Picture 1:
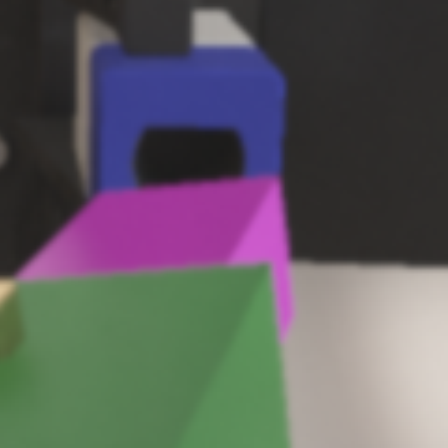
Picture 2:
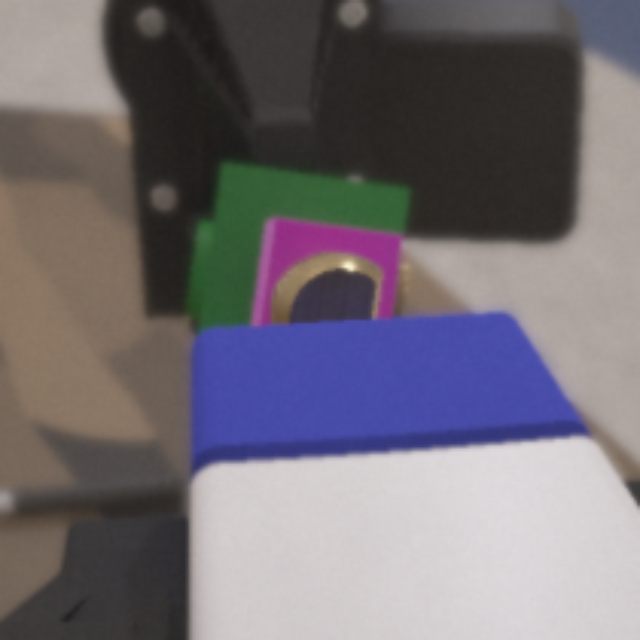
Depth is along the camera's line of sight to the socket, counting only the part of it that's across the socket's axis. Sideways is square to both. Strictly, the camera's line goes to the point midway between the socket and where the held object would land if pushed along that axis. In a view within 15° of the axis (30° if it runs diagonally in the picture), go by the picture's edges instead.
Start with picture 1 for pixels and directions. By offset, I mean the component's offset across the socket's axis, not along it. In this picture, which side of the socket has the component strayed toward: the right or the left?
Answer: It has strayed toward the right.
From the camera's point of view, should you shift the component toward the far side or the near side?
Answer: The far side
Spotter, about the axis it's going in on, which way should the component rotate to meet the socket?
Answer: Clockwise
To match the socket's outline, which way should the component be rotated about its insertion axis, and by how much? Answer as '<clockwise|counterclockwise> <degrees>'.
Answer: clockwise 11
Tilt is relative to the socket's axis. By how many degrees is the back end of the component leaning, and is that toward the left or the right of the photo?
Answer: 16°, toward the left.
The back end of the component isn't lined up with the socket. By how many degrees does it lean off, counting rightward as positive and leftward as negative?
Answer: -16°
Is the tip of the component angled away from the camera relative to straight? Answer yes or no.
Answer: yes
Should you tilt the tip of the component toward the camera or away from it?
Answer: toward
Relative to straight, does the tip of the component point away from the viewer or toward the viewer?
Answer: away
